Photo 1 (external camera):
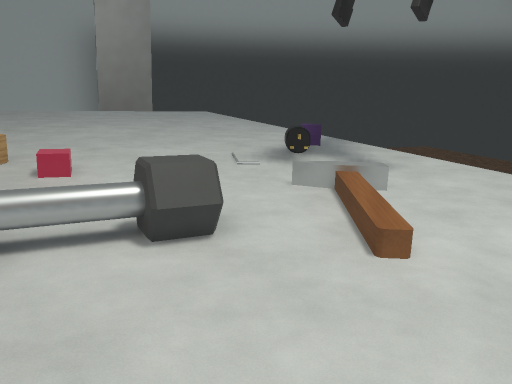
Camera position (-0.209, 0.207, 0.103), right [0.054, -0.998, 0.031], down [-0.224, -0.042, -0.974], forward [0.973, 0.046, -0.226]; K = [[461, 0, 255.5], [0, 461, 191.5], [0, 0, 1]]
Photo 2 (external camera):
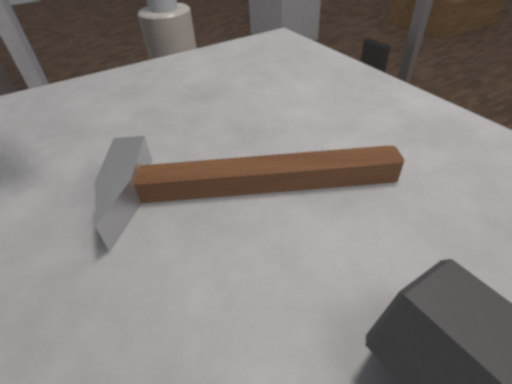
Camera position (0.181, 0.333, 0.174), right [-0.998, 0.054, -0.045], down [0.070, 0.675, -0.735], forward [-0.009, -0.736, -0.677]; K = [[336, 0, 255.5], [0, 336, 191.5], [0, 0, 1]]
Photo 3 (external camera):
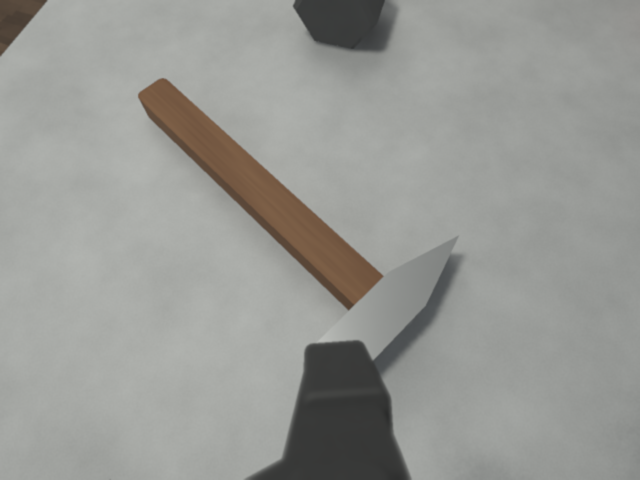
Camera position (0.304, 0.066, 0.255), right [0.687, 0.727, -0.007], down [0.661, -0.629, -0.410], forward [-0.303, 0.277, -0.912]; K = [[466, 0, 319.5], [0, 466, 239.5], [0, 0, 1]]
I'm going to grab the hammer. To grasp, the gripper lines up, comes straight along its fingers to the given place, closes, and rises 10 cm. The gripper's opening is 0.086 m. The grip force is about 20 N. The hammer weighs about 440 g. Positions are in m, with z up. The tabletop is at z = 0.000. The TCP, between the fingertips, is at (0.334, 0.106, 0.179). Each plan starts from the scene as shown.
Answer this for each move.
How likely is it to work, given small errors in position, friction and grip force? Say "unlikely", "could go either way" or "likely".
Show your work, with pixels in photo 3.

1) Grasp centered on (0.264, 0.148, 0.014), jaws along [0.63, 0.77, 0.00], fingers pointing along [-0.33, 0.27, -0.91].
Open fingertips: (304, 282) and (460, 272)
Their height above the table: 0.014 m
Way in: clear.
The fingers overlap it by 0.018 m from their tips.
They meet a corner or a slope.
That's too steep for friction to hold.
Answer: unlikely

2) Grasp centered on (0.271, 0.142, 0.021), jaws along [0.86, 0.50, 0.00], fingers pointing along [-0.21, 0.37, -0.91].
Open fingertips: (306, 267) and (466, 311)
Their height above the table: 0.021 m
Way in: clear.
The fingers overlap it by 0.010 m from their tips.
They meet a corner or a slope.
That's too steep for friction to hold.
Answer: unlikely

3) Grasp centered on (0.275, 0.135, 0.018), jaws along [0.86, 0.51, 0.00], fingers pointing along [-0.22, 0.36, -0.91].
Open fingertips: (303, 284) and (463, 327)
Their height above the table: 0.018 m
Way in: clear.
The fingers overlap it by 0.014 m from their tips.
They meet a corner or a slope.
That's too steep for friction to hold.
Answer: unlikely

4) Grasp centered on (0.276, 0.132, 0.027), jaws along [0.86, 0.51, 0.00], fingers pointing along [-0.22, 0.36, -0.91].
Open fingertips: (299, 283) and (466, 328)
Their height above the table: 0.027 m
Way in: clear.
The fingers overlap it by 0.003 m from their tips.
They meet a corner or a slope.
That's too steep for friction to hold.
Answer: unlikely

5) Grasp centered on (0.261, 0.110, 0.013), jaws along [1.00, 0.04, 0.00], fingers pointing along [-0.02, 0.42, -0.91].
Open fingertips: (272, 268) and (389, 381)
Their height above the table: 0.013 m
Way in: clear.
The fingers overlap it by 0.018 m from their tips.
Width at the pads: 0.027 m
Once gripped, the pads press on it head-on.
Weight: about 440 g
Center of mass: (365, 298)
The pads can hold that.
Answer: likely

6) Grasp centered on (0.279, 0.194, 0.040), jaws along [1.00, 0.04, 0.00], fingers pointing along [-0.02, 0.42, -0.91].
Open fingertips: (407, 172) and (542, 277)
Their height above the table: 0.040 m
Way in: clear.
Between the pads: nothing. They close 0.011 m short of it.
Answer: unlikely

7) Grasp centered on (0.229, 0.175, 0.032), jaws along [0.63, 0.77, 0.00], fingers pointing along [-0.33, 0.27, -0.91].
Open fingertips: (296, 195) and (451, 185)
Their height above the table: 0.032 m
Way in: clear.
Between the pads: nothing. They close 0.009 m short of it.
Answer: unlikely

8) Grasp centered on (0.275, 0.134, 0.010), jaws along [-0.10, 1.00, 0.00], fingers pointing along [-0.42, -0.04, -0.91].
Open fingertips: (326, 372) and (425, 254)
Their height above the table: 0.010 m
Way in: a finger hits the hammer at (448, 256).
Answer: unlikely
